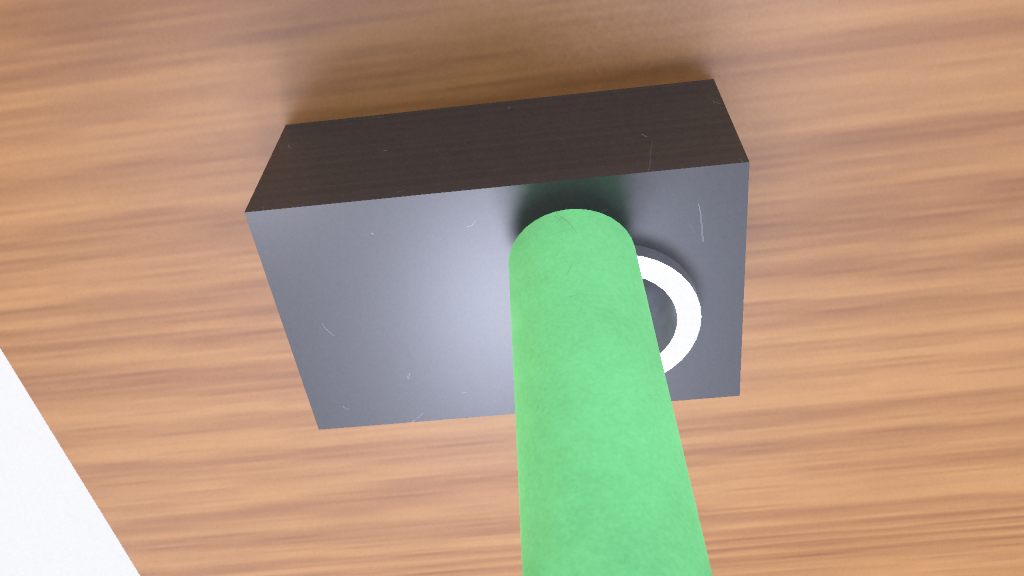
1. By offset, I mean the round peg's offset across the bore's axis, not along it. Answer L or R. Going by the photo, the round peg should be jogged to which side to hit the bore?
R

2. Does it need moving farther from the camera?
Yes.

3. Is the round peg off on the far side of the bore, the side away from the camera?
No

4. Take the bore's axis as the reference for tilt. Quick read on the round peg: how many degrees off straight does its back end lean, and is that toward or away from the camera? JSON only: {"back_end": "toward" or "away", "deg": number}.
{"back_end": "away", "deg": 2}

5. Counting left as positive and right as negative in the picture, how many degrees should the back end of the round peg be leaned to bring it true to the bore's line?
2°
